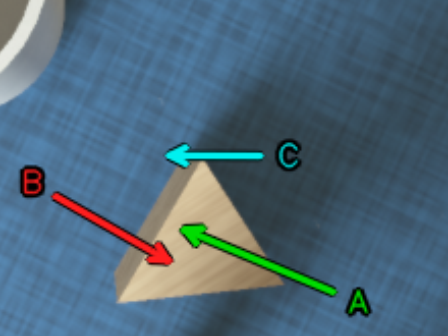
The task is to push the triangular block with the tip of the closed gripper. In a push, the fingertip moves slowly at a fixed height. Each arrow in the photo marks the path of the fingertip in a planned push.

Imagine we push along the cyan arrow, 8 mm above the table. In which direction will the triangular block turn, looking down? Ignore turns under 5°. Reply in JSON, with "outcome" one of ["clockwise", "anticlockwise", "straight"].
{"outcome": "anticlockwise"}
